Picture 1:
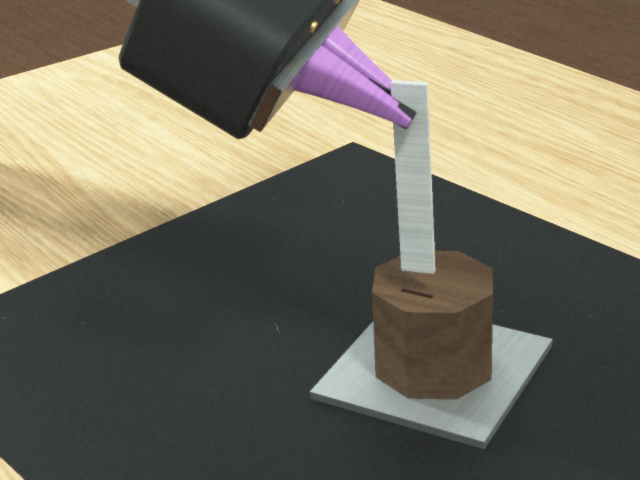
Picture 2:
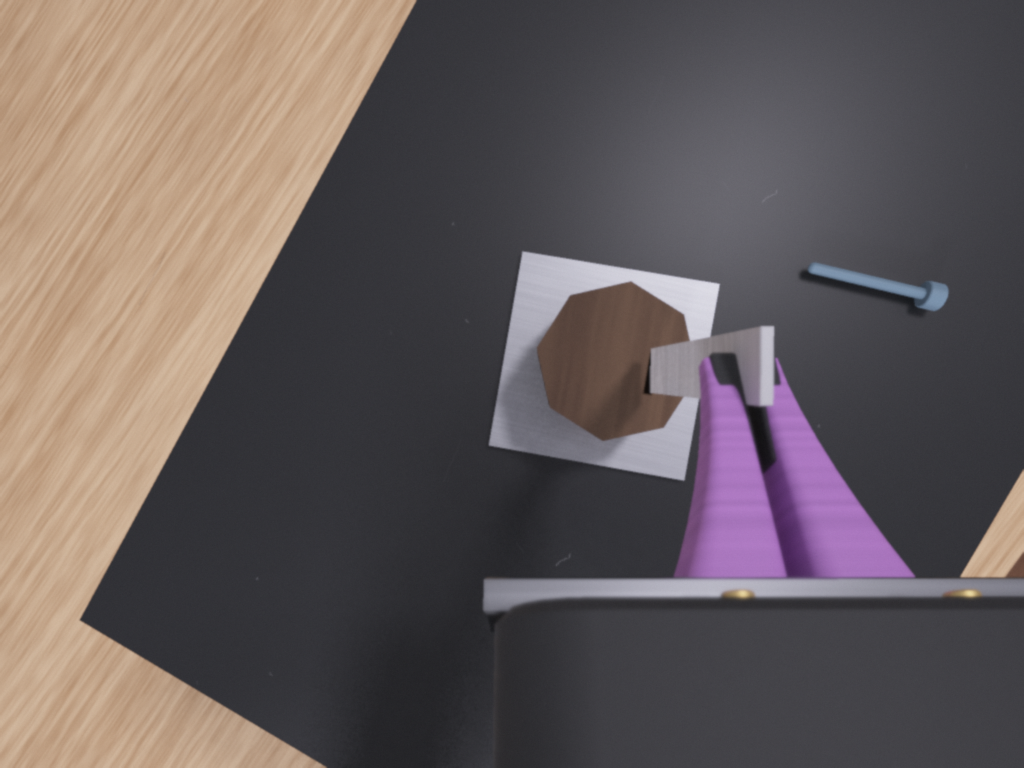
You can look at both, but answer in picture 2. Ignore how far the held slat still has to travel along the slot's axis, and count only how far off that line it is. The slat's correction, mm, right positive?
1.0 mm
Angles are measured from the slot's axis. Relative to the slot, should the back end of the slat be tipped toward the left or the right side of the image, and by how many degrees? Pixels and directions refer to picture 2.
Toward the left side, 2.4 degrees
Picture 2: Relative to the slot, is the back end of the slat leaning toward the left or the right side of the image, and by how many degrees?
Toward the right side, 2.4 degrees
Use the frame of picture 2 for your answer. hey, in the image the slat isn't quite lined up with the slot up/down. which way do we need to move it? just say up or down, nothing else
down
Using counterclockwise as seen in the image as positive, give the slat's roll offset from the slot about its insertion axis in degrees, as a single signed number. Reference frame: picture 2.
10.0
